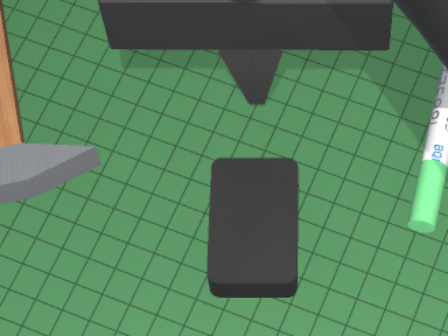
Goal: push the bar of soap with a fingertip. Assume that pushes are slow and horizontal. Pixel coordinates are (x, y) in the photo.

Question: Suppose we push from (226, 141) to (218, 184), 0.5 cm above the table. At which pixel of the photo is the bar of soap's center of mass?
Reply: (254, 227)

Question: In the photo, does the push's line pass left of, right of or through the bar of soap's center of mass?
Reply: Left of it

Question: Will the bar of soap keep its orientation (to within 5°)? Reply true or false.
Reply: false
